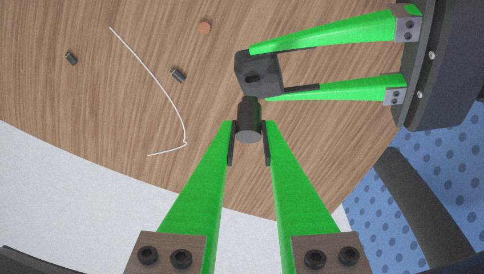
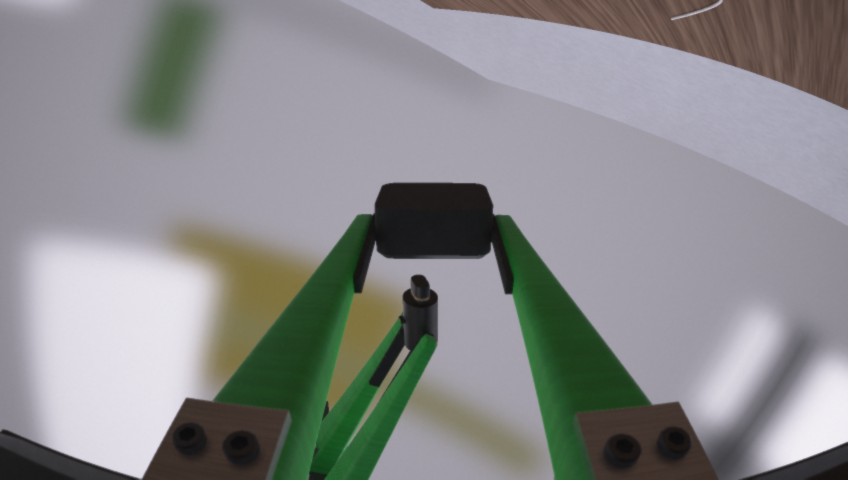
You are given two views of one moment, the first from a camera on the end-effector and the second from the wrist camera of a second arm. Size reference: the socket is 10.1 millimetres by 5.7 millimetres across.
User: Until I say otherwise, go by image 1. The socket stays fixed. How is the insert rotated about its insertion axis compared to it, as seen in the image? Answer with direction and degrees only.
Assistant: clockwise 19 degrees
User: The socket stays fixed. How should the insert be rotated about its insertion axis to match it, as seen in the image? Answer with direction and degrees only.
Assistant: counterclockwise 19 degrees
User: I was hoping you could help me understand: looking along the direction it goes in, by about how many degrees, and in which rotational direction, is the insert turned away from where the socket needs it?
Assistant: 19° clockwise
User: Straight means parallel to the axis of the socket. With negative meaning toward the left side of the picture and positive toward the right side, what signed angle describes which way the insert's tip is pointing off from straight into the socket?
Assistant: +2°
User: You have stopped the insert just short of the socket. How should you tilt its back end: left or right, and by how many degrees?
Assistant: Right, 2°
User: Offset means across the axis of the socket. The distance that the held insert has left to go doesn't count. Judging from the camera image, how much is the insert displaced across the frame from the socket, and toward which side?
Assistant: 1.5 mm toward the left
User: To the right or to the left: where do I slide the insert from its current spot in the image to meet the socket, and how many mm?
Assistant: To the right, 1.5 mm
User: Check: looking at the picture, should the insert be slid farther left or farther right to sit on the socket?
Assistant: Farther right
